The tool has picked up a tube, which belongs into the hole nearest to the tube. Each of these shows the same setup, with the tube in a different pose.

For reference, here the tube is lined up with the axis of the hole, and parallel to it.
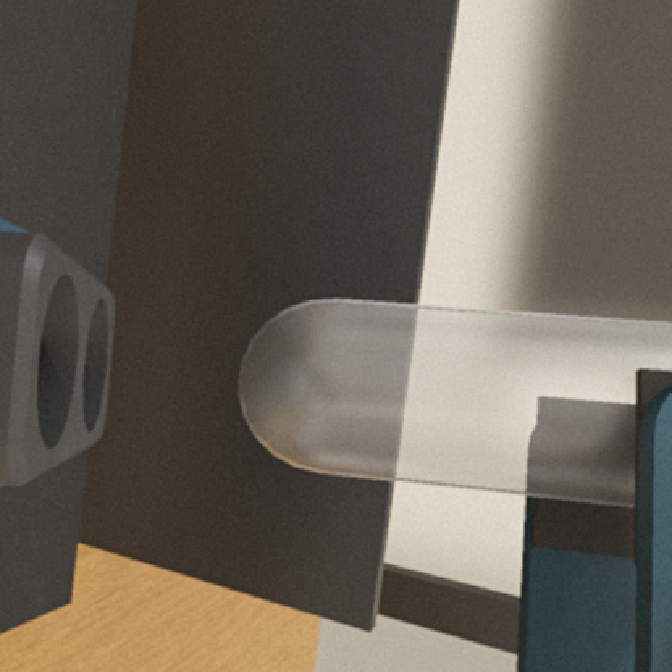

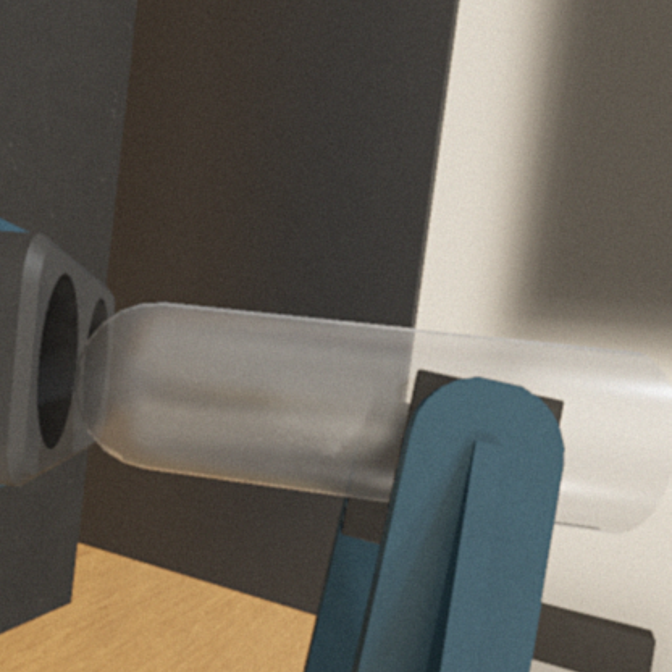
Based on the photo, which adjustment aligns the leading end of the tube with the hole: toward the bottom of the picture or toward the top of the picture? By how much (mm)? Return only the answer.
Up, 2.0 mm
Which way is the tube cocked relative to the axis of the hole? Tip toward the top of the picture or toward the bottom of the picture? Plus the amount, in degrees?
Up, 2 deg

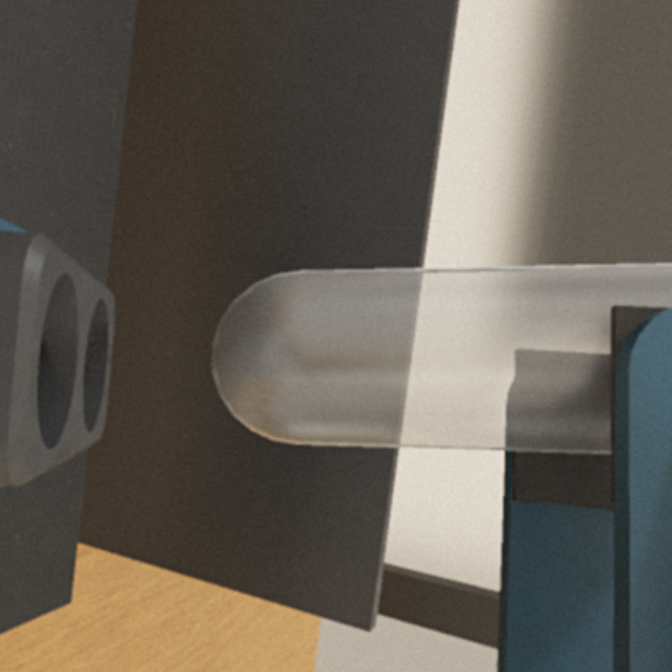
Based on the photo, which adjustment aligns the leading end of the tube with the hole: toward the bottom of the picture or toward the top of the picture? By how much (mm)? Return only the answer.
Down, 2.8 mm
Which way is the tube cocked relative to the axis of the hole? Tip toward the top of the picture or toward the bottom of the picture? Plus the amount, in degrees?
Down, 5 deg

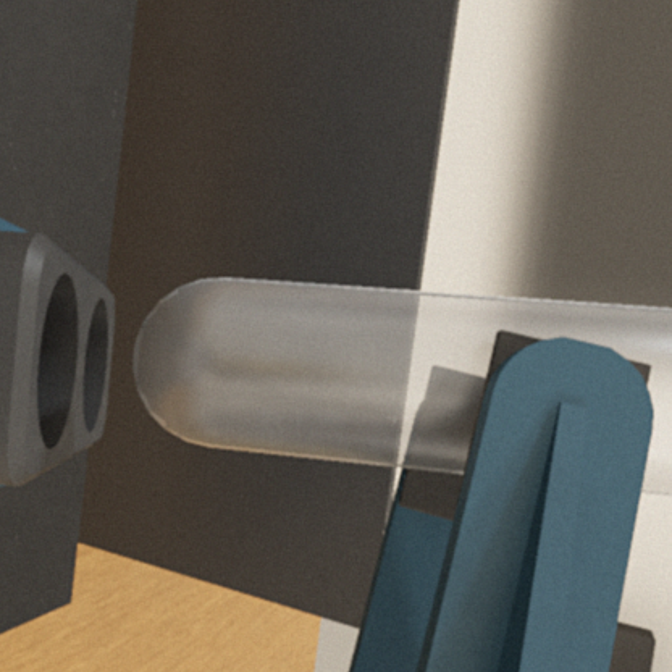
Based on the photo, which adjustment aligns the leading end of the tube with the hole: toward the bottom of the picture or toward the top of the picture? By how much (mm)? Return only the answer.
Down, 2.0 mm
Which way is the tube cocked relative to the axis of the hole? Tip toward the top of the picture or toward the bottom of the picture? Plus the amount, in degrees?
0 deg

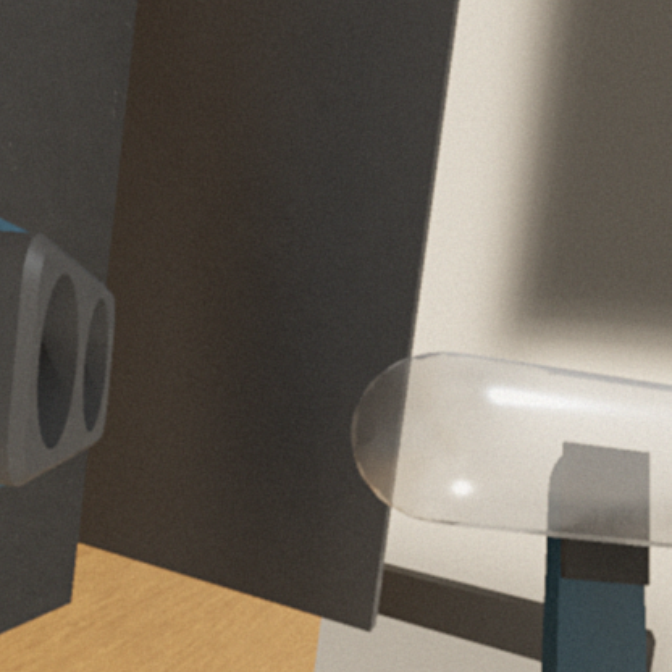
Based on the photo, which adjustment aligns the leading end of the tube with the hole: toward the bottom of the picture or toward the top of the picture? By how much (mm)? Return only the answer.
Up, 5.6 mm
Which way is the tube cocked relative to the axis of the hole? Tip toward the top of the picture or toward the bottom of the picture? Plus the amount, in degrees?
Up, 2 deg

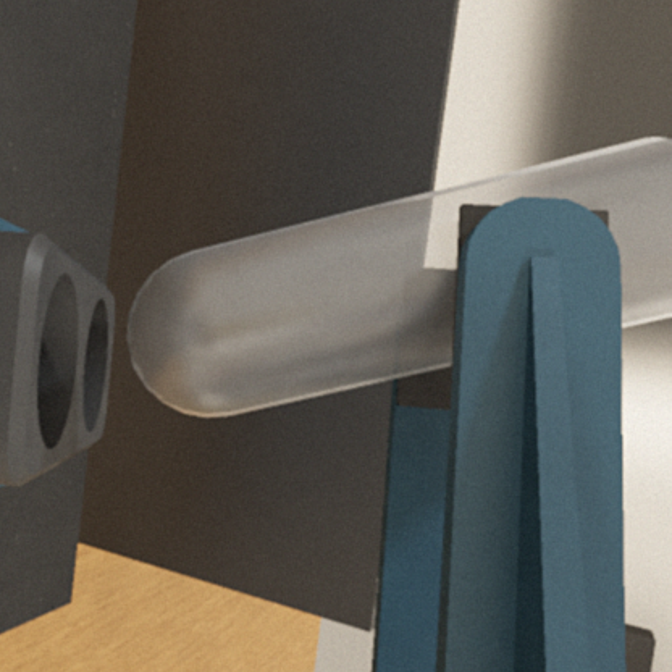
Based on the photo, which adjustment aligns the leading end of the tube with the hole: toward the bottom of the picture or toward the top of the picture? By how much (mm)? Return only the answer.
Down, 2.4 mm
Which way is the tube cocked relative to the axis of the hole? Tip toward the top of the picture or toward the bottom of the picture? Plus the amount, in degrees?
Down, 18 deg

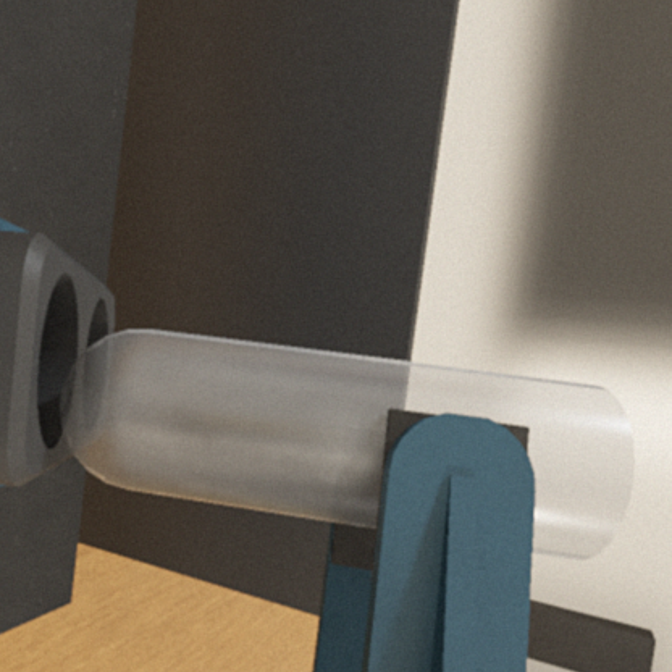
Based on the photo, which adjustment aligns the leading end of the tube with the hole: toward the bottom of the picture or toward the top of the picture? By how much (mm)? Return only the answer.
Up, 5.8 mm
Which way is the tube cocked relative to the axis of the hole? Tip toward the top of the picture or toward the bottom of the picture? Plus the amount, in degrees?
Up, 2 deg

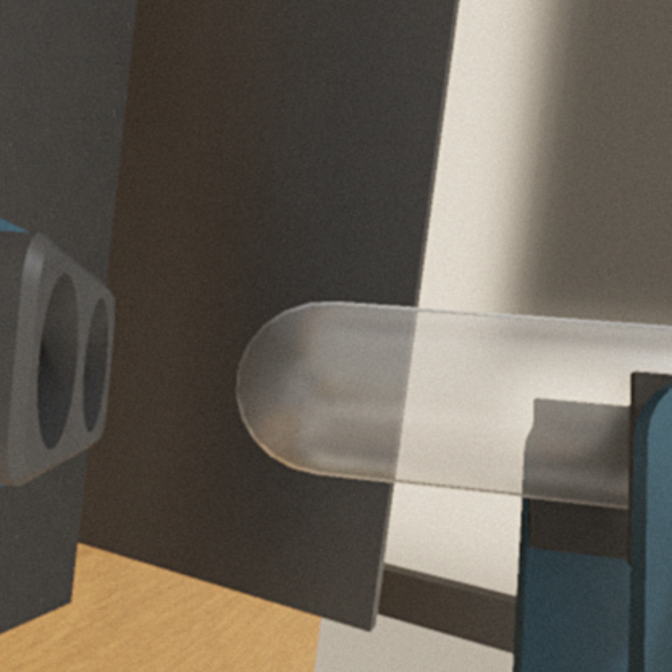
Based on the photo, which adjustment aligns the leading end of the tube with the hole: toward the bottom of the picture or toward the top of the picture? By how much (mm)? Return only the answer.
Up, 0.3 mm
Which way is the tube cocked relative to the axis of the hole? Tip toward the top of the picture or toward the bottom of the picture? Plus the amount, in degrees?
0 deg
